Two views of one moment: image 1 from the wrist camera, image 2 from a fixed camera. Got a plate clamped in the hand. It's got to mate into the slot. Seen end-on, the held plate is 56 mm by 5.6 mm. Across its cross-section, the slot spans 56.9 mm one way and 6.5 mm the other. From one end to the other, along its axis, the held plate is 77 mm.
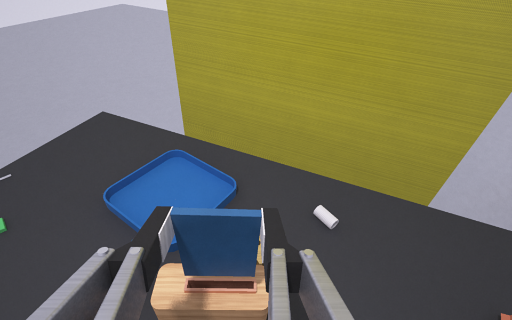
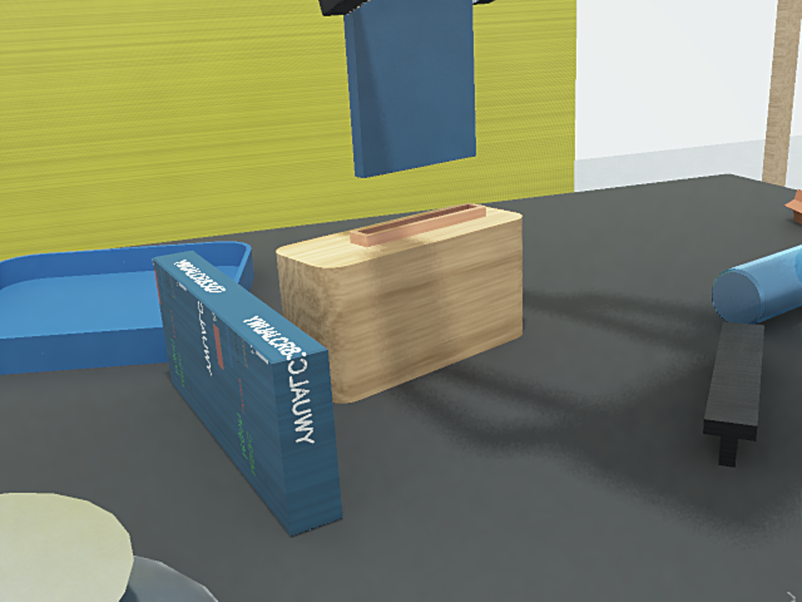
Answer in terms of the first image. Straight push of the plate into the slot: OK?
Yes. It's lined up and straight, so guide it straight in.
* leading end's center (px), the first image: [220, 272]
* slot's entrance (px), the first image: [220, 284]
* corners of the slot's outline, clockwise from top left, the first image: [188, 280], [253, 281], [253, 288], [186, 287]
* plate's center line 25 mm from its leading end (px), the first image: [219, 256]
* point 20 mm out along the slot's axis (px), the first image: [220, 273]
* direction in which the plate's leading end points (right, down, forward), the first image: [-0.06, 0.77, 0.64]
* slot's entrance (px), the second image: [420, 218]
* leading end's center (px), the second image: [418, 166]
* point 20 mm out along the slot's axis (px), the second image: [418, 167]
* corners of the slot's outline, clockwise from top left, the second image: [356, 231], [467, 204], [478, 206], [367, 234]
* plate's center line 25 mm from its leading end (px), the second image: [415, 98]
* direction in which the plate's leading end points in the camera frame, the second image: [0.05, 0.94, 0.32]
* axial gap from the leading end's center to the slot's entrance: 20.4 mm
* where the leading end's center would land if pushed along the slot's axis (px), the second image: [420, 218]
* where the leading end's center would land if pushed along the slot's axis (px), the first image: [220, 284]
